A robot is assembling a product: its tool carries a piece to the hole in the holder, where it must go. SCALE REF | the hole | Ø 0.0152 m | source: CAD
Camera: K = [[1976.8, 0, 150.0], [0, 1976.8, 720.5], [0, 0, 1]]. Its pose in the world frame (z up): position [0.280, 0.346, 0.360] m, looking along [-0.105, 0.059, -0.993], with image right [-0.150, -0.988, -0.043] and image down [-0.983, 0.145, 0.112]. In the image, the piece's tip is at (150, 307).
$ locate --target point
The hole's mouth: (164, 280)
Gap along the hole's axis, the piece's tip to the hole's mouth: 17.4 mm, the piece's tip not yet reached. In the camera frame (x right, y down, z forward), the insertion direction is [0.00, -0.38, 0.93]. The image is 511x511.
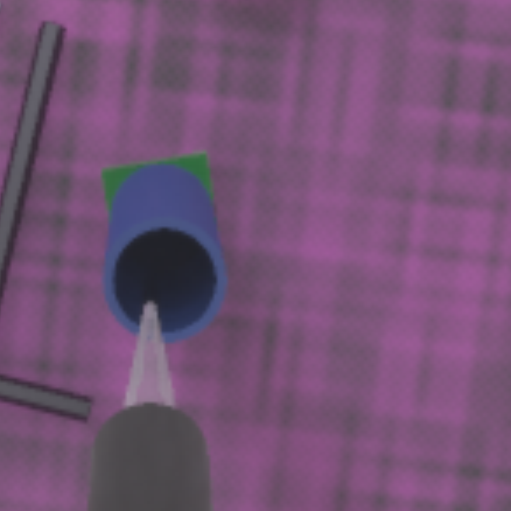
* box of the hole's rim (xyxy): [112, 228, 216, 332]
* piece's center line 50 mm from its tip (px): (150, 441)
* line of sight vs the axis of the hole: 10°
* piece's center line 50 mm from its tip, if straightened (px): (149, 388)
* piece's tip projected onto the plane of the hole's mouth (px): (150, 285)
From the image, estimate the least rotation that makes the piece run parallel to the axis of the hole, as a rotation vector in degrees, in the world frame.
[1, 7, 0]
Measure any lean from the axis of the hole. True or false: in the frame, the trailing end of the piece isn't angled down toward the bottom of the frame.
False
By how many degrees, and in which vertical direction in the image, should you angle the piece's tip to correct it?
7° down
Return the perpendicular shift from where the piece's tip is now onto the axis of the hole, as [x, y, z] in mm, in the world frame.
[0.4, -2.2, 0.1]
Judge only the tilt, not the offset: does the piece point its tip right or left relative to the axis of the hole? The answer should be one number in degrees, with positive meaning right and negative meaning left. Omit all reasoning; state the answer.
0
